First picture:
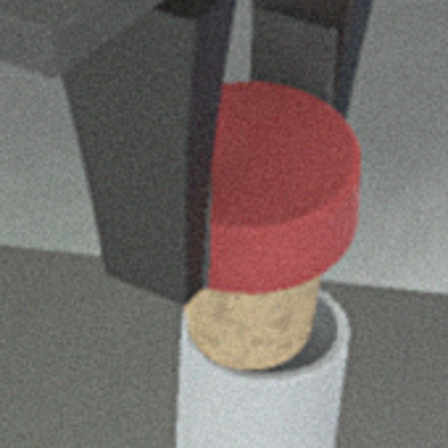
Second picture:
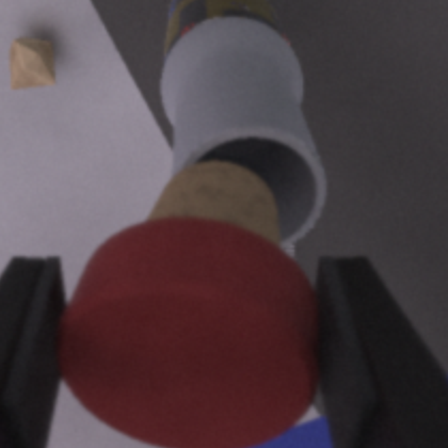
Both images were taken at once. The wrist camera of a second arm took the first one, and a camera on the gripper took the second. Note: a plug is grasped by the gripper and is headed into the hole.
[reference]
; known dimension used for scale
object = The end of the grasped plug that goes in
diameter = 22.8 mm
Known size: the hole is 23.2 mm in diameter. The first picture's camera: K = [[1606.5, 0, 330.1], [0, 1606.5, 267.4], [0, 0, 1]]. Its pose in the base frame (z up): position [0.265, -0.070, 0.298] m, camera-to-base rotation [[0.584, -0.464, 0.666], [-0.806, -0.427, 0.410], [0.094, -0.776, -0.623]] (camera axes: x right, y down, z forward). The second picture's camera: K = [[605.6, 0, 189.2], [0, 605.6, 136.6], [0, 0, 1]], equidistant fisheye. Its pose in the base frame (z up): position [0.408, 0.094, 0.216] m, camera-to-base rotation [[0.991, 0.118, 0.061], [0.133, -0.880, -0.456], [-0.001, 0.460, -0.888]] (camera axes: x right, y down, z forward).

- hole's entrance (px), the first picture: x=266, y=323
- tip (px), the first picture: x=250, y=321
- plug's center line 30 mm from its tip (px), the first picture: x=248, y=182
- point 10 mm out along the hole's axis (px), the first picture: x=270, y=275
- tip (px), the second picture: x=217, y=212
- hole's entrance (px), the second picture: x=249, y=197
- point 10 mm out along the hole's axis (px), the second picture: x=254, y=232
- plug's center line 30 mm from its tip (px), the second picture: x=189, y=348
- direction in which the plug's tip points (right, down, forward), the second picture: [0.16, -0.46, 0.87]
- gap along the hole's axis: 4 mm
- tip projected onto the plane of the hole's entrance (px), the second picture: x=216, y=197
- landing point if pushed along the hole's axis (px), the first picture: x=248, y=342

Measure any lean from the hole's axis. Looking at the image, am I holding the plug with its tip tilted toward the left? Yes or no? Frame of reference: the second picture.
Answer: No

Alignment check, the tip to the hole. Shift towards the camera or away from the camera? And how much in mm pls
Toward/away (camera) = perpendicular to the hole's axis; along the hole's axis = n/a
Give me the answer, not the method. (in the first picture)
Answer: away, 5 mm

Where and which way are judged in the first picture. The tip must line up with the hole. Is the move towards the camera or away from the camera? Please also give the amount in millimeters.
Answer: away, 5 mm

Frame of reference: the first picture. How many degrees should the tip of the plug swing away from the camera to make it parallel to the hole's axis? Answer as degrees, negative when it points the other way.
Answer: -8
